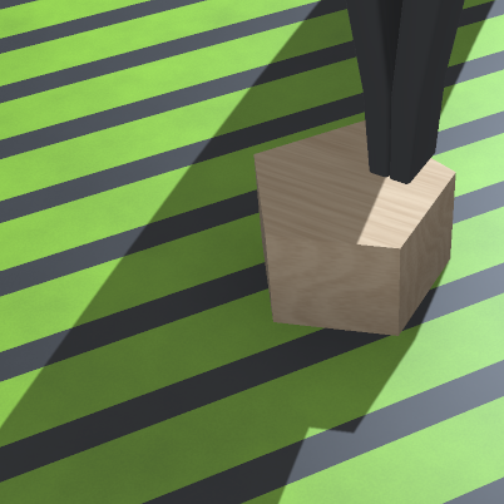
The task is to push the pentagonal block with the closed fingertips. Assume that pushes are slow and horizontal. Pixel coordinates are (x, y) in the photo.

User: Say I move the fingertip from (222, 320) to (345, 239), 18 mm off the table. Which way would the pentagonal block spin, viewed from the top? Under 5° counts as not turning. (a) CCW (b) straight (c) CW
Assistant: b
